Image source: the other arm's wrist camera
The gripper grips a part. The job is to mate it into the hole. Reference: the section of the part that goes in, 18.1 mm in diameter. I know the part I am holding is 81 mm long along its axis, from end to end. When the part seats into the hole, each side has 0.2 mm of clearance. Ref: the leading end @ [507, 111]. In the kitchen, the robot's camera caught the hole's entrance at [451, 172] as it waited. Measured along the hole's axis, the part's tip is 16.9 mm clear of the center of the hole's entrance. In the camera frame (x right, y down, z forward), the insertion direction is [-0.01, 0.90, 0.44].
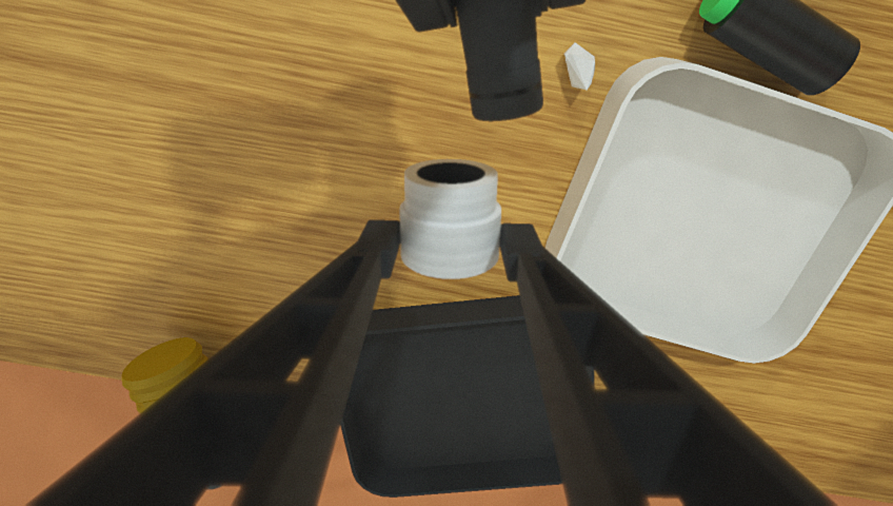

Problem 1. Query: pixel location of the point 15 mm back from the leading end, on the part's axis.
[500, 50]
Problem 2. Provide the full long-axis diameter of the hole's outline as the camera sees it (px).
69
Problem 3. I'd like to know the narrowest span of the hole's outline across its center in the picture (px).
22
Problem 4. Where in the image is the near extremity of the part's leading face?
[509, 120]
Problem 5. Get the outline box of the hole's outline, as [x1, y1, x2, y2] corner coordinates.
[416, 162, 485, 184]
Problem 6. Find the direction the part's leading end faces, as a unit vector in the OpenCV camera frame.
[0.17, 0.88, 0.44]
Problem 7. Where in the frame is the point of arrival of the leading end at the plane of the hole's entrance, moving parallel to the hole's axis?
[504, 175]
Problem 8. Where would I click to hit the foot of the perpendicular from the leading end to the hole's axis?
[451, 109]
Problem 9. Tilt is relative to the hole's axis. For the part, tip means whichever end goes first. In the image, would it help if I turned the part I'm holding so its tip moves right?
No
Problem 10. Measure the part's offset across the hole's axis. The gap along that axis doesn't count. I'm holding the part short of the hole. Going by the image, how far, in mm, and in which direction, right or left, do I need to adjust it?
14.2 mm, left
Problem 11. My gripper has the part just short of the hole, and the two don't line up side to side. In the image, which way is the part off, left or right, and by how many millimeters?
Right, 14.2 mm
